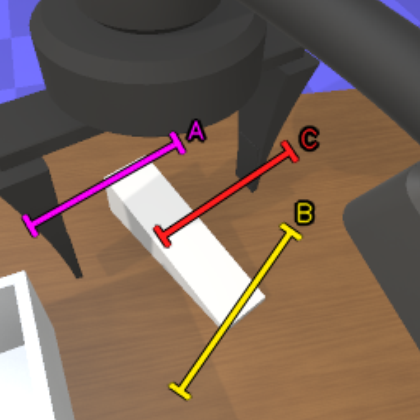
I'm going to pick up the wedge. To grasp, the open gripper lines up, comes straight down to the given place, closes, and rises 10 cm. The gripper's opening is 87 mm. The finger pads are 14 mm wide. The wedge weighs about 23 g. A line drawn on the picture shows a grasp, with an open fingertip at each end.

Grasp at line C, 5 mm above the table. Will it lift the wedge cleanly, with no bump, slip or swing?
No.
